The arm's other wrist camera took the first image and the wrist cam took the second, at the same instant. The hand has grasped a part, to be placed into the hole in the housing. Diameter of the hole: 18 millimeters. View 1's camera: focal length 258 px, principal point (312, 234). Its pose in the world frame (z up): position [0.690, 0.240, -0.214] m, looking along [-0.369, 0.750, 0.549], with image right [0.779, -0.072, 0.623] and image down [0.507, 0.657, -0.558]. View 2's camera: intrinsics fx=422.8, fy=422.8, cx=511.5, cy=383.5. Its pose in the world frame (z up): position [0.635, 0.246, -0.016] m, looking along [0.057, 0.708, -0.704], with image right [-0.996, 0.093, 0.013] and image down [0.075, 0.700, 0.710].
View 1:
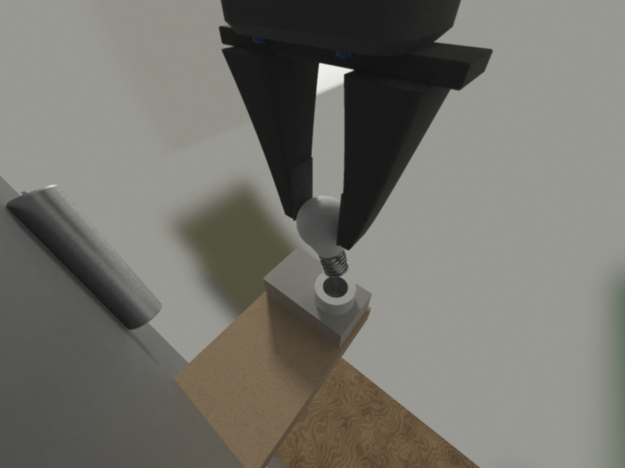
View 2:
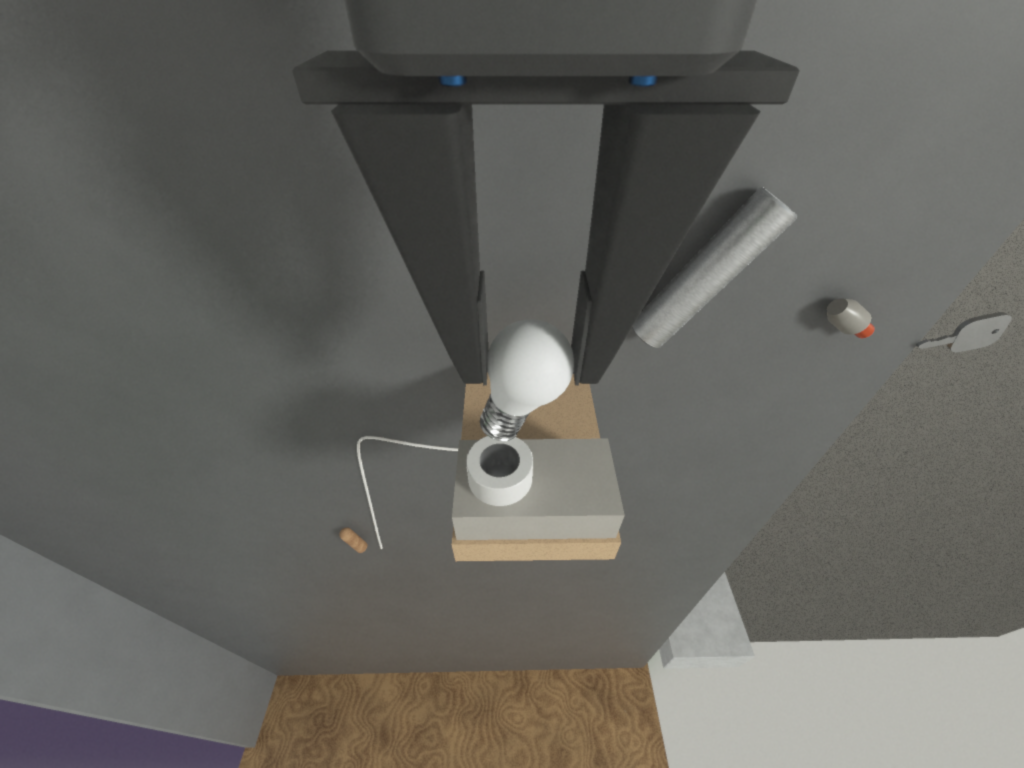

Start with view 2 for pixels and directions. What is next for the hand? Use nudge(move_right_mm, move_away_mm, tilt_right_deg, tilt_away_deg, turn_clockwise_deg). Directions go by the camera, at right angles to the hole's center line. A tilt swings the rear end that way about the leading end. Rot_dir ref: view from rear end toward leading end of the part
nudge(-0.1, -1.5, -19, 1, 0)
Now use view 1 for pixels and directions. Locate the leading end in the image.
(336, 269)
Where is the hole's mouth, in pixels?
(335, 286)
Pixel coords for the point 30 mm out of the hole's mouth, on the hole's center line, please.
(338, 260)
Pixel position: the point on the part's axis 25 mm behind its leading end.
(327, 238)
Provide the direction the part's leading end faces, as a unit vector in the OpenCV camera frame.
[0.26, 0.81, 0.53]
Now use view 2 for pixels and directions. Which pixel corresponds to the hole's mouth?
(499, 459)
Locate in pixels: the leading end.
(498, 425)
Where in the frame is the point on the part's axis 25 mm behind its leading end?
(519, 384)
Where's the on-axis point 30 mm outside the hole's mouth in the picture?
(498, 415)
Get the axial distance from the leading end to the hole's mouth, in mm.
22.1
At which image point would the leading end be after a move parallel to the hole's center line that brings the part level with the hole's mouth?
(499, 457)
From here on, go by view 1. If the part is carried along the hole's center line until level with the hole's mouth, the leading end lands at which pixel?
(334, 288)
